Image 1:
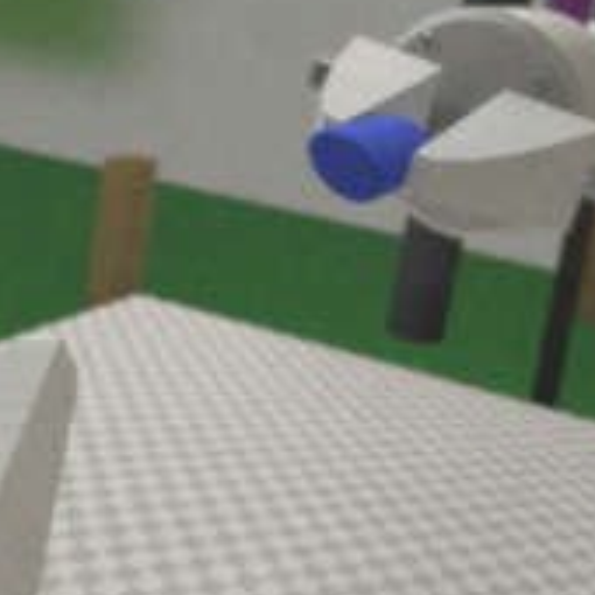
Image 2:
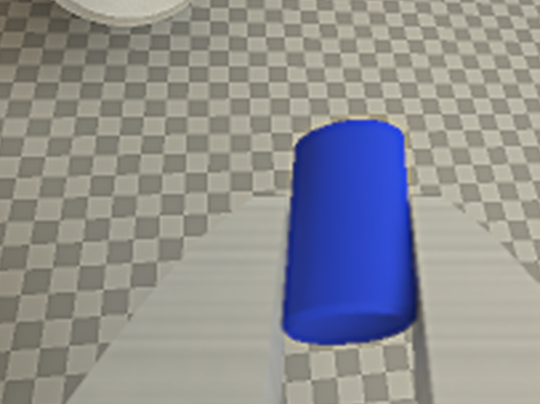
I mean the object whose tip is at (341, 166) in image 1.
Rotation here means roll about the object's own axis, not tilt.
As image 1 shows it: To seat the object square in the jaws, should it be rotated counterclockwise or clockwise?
Counterclockwise
